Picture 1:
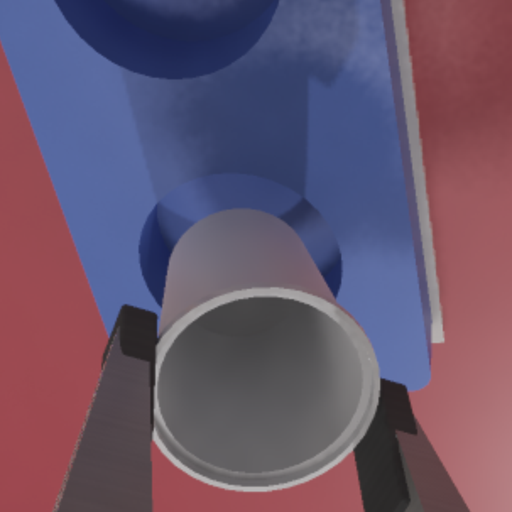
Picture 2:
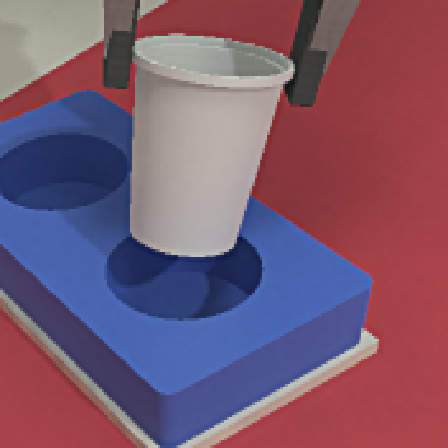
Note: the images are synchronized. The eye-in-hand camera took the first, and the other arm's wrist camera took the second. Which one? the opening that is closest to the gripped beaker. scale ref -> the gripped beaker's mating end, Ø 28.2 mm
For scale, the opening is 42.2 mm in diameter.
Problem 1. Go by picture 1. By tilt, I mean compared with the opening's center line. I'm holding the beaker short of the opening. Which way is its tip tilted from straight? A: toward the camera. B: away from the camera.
B
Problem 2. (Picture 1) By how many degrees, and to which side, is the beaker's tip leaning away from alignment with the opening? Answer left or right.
11.0 degrees, left
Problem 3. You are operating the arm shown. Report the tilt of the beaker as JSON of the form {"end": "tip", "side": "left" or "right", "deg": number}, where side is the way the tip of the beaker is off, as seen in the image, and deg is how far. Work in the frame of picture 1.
{"end": "tip", "side": "left", "deg": 11.0}
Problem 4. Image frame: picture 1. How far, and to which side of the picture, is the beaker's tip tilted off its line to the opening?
11.0° to the left
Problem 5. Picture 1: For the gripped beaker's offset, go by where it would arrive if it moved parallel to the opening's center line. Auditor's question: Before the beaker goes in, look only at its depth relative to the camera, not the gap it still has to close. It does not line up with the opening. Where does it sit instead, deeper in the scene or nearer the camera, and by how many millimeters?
Nearer the camera, 3.5 mm
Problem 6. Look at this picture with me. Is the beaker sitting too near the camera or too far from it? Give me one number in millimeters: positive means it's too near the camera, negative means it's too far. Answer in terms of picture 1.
+3.5 mm
